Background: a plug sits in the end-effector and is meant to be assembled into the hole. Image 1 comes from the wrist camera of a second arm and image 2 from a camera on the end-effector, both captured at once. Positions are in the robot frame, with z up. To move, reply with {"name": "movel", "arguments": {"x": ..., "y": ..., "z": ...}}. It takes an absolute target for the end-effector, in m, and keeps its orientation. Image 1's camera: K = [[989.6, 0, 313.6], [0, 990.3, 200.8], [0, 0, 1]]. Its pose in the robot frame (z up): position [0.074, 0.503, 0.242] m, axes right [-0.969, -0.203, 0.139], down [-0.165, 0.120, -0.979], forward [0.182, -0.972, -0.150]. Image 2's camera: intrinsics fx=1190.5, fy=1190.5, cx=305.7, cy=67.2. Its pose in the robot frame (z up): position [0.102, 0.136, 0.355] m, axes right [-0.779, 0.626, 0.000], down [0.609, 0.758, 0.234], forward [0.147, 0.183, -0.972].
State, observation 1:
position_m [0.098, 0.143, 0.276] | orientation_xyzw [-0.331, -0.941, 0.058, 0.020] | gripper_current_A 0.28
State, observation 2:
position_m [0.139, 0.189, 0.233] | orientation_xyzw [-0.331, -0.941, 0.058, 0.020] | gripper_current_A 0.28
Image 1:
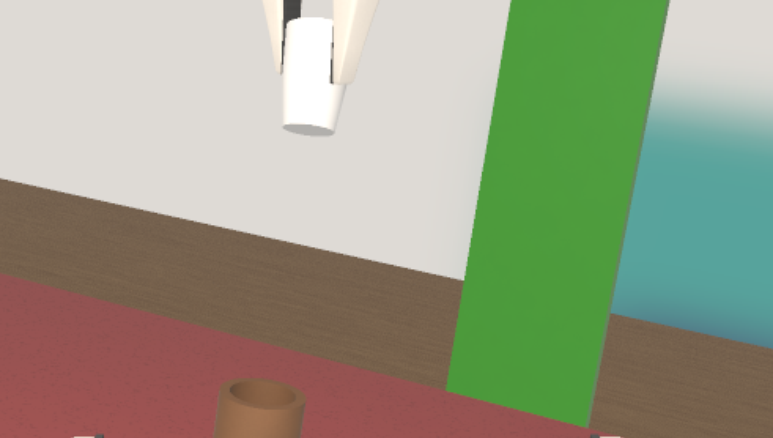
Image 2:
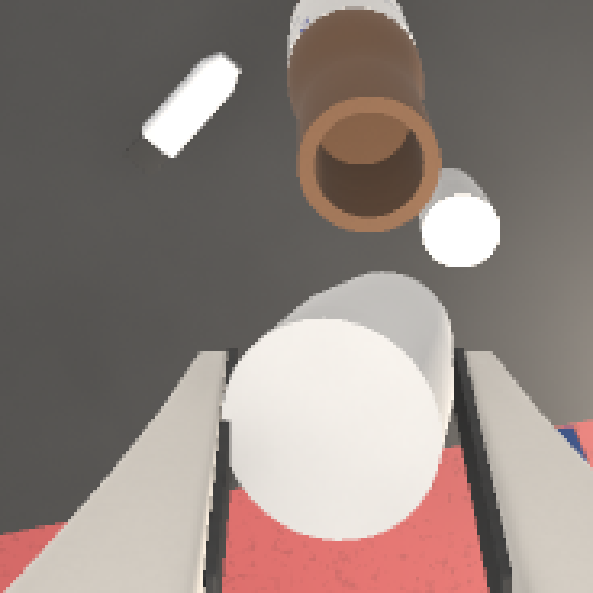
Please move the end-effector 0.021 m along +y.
{"name": "movel", "arguments": {"x": 0.139, "y": 0.210, "z": 0.233}}
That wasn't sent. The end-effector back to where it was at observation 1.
{"name": "movel", "arguments": {"x": 0.098, "y": 0.143, "z": 0.276}}
